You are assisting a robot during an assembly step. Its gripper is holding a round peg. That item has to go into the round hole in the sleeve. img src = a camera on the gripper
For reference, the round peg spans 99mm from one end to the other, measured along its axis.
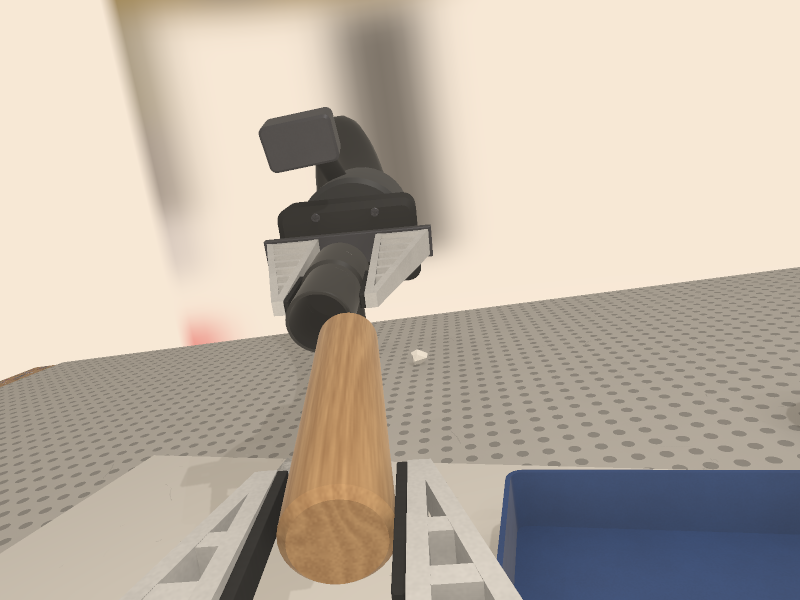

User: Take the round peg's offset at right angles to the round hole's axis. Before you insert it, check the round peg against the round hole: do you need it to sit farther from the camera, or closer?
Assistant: Closer

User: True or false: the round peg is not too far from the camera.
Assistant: False

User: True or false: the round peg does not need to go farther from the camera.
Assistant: True

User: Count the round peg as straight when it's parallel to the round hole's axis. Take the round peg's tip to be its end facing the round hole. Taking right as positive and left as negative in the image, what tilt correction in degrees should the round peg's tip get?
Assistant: 3.7°

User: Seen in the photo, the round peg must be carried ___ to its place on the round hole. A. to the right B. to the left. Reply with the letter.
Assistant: B

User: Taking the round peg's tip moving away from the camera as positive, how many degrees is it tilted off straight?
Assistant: 5.2°
